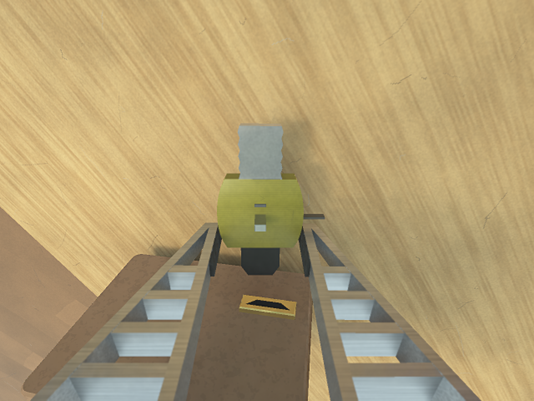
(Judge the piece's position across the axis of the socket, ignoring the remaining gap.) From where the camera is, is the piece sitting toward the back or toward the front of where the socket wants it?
back
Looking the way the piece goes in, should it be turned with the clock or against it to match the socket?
With it
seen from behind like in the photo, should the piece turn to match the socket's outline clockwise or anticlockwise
clockwise
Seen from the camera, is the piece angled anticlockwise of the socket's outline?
Yes
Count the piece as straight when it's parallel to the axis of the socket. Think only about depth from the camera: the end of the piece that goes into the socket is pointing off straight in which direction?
Toward the camera
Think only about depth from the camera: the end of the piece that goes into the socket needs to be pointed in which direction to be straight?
Away from the camera
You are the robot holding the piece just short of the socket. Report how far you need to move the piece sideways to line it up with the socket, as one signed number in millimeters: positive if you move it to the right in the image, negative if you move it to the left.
+2.7 mm
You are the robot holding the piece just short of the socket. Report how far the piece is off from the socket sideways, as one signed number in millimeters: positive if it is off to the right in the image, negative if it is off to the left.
-2.7 mm
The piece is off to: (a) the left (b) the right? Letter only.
a
